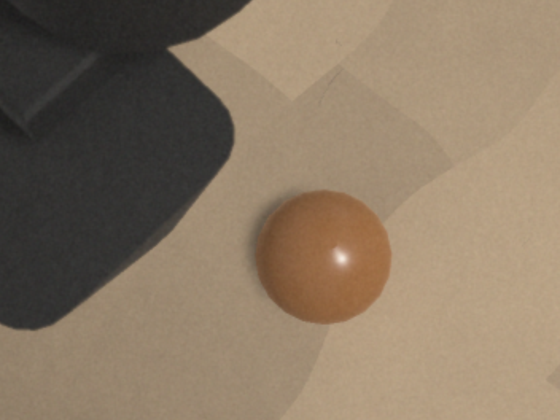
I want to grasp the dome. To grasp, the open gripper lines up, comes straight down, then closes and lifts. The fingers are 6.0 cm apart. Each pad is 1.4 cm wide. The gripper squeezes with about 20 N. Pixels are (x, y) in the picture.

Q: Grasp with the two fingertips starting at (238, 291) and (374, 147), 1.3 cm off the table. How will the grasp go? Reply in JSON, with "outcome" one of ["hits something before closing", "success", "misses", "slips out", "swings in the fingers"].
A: {"outcome": "slips out"}
